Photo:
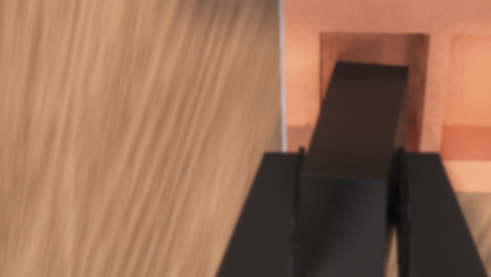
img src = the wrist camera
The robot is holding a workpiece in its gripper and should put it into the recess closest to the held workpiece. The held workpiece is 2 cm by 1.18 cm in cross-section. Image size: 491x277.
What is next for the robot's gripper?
Tilt the workpiece's rear end 8 degrees right and 5 degrees away from the camera, pivoting on its leading end. Then push it straight in.
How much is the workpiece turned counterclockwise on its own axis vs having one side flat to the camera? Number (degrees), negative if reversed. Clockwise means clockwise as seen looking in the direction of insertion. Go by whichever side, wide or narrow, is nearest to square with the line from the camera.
+10
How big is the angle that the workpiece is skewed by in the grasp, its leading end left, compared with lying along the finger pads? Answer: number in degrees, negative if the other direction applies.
-8
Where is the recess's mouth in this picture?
[371, 98]
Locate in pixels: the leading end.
[371, 116]
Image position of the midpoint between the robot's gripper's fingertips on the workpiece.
[351, 185]
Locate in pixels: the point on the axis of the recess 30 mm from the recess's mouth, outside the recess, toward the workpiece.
[375, 220]
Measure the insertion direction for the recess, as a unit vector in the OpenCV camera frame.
[0.02, -0.62, 0.78]
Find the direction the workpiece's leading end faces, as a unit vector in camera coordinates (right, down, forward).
[0.16, -0.55, 0.82]
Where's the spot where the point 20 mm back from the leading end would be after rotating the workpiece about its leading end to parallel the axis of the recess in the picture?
[373, 195]
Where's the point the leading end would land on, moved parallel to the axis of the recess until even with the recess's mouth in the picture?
[371, 105]
